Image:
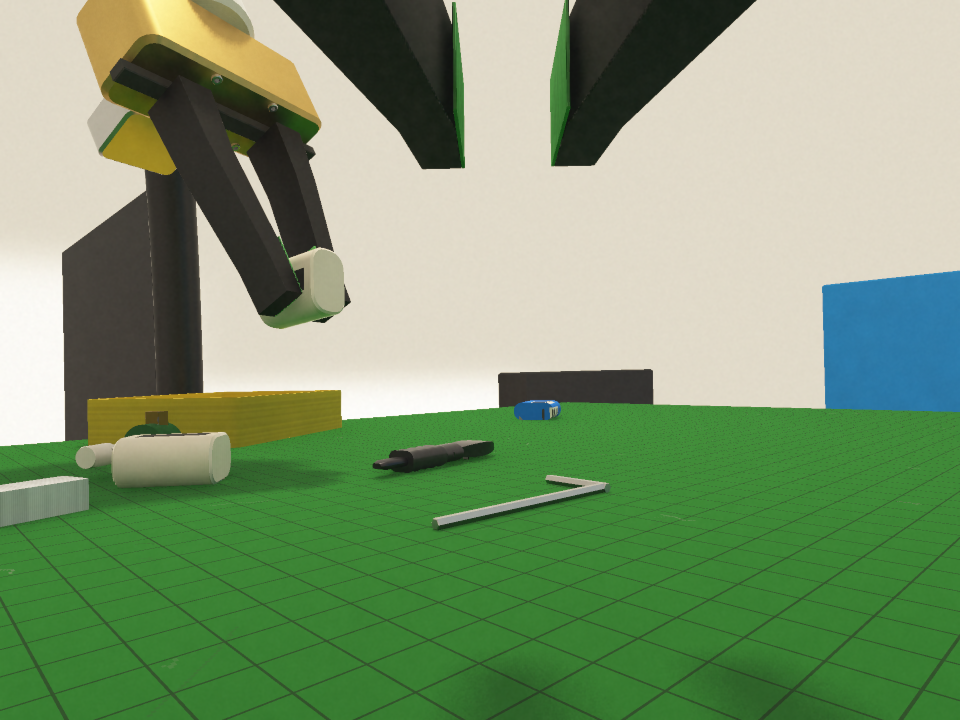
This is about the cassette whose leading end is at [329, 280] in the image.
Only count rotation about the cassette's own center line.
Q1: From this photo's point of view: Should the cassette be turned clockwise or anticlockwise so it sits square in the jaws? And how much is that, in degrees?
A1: Anticlockwise, 5 deg
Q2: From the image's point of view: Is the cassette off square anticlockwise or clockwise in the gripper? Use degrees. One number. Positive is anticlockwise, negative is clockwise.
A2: -5
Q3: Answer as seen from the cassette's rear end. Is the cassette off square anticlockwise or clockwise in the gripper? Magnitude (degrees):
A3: Anticlockwise, 5 deg
